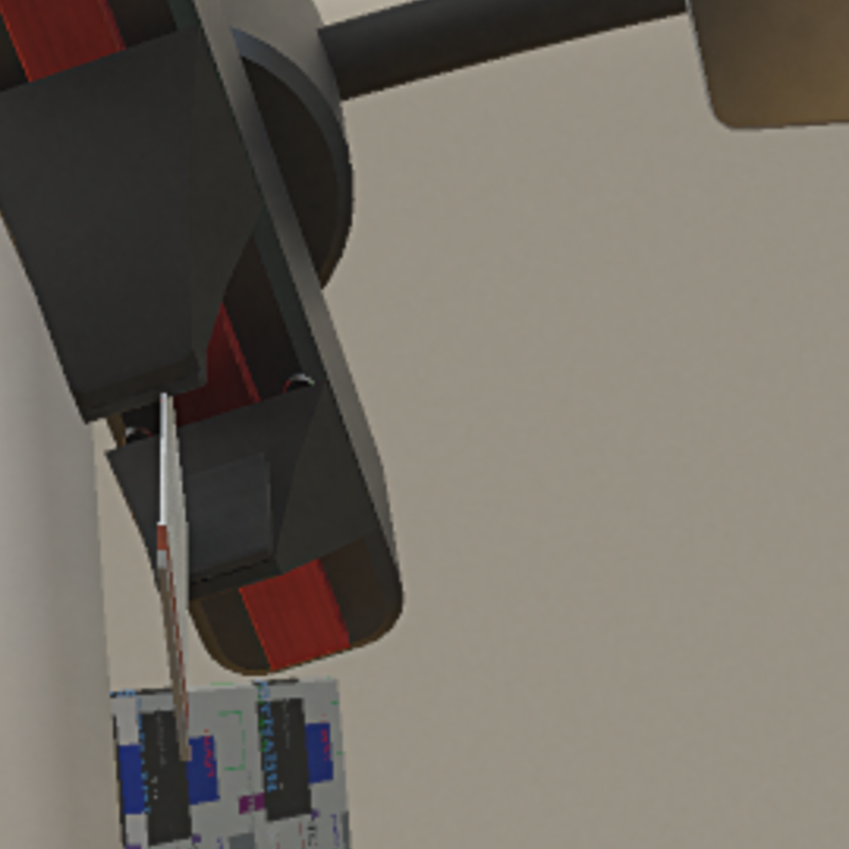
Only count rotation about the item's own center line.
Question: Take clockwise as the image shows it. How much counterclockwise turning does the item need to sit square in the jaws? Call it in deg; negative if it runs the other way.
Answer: 14.9

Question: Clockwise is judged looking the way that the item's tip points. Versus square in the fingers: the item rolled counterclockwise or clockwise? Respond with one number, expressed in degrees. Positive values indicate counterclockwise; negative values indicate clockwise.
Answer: 14.9

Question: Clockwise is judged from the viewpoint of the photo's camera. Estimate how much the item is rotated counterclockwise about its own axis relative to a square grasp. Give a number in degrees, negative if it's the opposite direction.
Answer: -14.9

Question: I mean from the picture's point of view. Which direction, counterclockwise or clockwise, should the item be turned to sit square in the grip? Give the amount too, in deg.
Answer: counterclockwise, 14.9°
